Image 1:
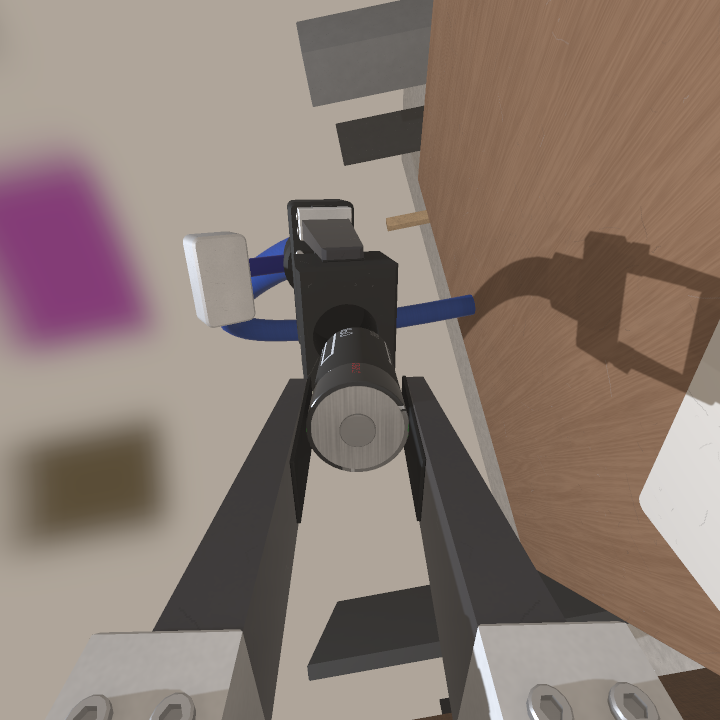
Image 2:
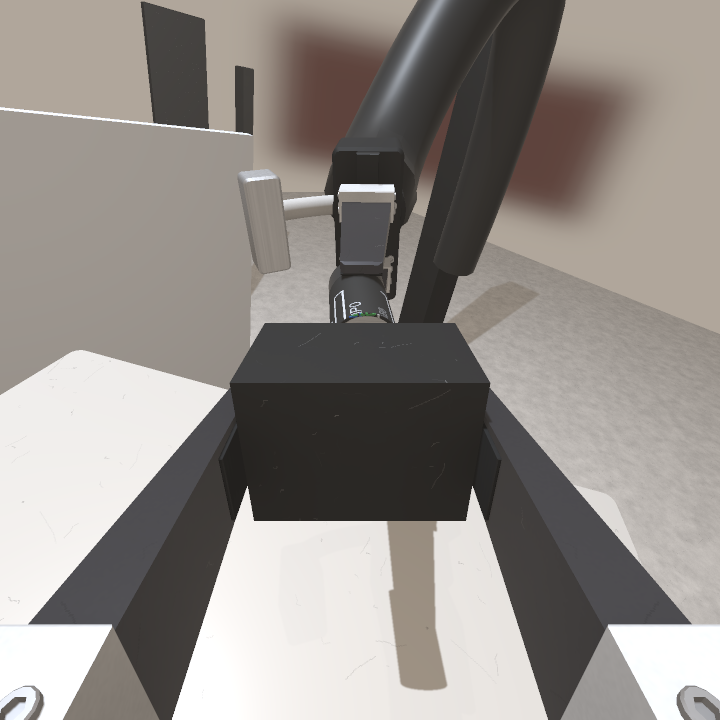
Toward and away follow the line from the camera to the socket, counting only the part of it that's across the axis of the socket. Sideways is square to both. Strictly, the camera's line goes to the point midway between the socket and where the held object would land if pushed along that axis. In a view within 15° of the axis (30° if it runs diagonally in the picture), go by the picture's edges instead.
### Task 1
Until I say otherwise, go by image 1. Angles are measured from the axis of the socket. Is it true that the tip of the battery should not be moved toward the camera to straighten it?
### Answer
No
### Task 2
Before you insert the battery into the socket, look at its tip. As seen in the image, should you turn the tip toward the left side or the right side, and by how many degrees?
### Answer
The left side, 7 degrees
